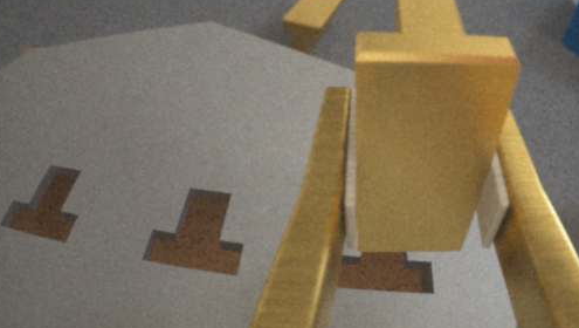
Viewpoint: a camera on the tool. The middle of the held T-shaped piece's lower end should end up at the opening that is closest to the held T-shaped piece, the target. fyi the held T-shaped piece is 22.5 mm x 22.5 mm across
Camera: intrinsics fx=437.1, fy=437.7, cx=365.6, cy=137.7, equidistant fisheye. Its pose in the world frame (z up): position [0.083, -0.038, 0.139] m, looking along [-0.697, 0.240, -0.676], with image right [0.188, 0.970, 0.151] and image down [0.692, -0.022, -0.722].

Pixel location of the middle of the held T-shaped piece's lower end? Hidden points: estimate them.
[407, 211]
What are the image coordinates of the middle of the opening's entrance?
[384, 248]
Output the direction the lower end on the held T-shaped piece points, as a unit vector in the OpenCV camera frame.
[-0.01, 0.70, 0.72]
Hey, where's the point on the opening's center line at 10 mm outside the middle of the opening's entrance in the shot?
[391, 227]
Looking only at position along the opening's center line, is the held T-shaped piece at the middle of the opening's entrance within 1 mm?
no
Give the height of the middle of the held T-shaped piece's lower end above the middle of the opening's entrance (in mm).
19.2 mm
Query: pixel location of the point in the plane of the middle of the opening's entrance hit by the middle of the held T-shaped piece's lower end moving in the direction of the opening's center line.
[391, 254]
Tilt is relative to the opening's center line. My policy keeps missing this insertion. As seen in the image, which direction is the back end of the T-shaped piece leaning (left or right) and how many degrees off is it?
Left, 7 degrees
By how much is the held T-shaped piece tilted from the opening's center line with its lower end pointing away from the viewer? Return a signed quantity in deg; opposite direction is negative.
+5
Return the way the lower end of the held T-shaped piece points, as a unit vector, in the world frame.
[-0.02, 0.15, -0.99]
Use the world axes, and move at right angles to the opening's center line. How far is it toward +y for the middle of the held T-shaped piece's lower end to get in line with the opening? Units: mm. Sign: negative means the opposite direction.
-1.5
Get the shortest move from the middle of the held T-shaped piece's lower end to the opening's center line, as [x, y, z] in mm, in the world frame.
[-2.1, -1.5, 0.0]
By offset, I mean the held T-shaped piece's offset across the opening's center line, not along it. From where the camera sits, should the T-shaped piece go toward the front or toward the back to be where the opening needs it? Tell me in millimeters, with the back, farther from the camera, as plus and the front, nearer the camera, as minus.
+1.1 mm
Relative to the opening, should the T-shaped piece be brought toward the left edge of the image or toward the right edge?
It should be brought toward the left edge.
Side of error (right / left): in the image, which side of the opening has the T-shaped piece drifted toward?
Right
